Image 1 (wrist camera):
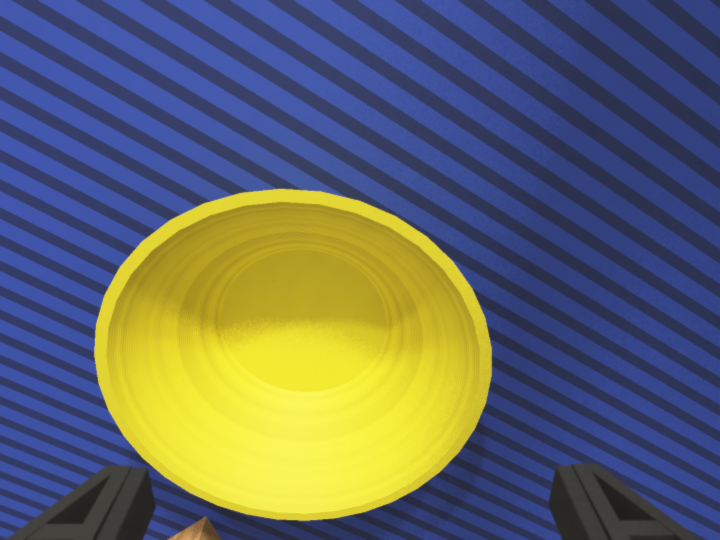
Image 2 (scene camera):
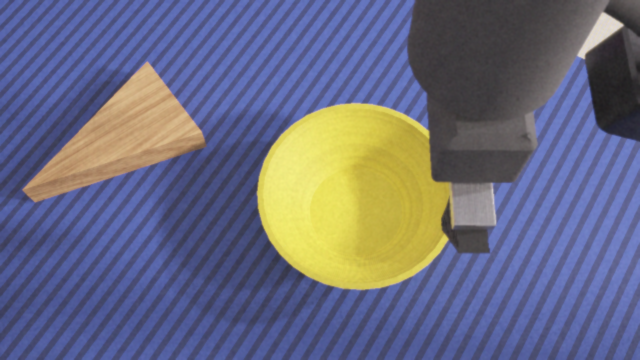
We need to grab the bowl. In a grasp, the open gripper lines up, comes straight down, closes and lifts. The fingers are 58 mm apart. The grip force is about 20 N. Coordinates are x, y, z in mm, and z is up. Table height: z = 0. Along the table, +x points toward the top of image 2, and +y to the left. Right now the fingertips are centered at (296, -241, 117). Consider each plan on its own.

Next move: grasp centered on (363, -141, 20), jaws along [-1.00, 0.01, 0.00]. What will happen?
A finger hits the bowl on the way in.

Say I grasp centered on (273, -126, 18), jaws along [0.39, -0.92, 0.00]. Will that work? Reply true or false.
false

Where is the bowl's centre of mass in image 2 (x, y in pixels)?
(356, 204)

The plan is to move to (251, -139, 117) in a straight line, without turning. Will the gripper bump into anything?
No.

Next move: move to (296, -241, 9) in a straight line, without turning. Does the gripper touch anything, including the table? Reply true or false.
true

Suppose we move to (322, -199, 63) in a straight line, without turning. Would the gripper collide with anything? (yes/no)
no

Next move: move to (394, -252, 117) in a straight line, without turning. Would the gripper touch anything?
No.
